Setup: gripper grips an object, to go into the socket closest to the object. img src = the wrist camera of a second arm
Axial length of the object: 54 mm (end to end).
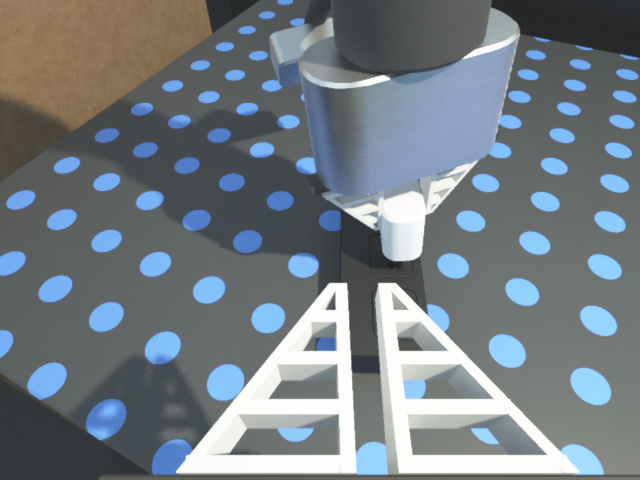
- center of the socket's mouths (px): (390, 254)
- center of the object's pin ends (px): (399, 255)
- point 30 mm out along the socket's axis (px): (396, 225)
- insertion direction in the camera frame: [0.01, 0.63, 0.78]
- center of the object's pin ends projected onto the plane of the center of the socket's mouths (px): (399, 256)
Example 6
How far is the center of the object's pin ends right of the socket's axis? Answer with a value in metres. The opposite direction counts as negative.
0.0061
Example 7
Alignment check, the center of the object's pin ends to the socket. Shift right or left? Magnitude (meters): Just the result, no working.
0.0061 m left
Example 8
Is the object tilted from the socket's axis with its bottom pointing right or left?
right
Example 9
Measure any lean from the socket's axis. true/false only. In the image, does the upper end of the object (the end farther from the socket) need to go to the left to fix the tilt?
false
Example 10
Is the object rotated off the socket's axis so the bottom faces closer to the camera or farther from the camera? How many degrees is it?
0°
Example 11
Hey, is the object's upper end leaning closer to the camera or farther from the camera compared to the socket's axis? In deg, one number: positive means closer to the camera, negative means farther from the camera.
0
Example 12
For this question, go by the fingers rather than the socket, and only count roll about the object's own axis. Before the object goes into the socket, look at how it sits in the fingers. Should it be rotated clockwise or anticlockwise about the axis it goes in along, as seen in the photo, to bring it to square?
It should be rotated anticlockwise.
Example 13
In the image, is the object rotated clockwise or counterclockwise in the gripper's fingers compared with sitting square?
clockwise
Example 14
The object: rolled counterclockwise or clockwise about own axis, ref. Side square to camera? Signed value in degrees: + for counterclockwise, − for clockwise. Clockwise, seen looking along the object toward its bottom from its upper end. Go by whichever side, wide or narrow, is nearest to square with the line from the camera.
7
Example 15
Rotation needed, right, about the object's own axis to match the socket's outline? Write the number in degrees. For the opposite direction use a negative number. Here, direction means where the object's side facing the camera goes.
-1
